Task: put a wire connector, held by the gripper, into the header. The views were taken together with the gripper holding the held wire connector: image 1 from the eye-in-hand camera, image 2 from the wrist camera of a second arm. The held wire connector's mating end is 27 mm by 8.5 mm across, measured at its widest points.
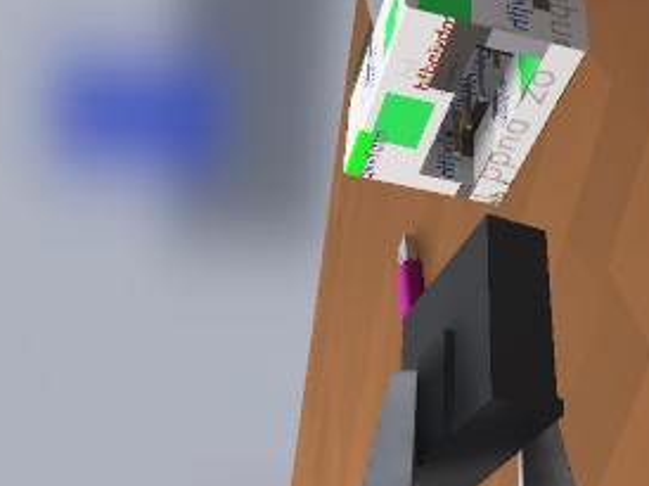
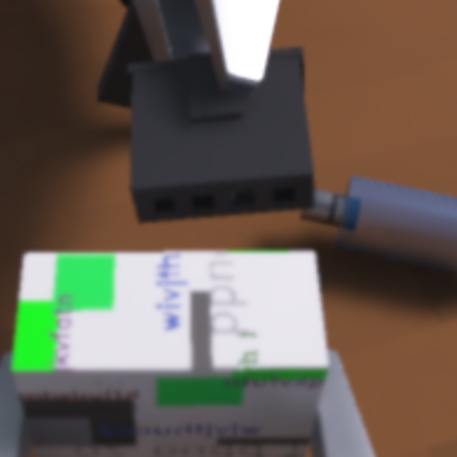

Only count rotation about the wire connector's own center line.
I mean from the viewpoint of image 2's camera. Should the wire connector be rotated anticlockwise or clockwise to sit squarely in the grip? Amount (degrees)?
26° clockwise
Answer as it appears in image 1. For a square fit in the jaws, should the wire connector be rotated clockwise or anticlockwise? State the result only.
anticlockwise
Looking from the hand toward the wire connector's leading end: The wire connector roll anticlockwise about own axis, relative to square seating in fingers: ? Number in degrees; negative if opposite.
-26
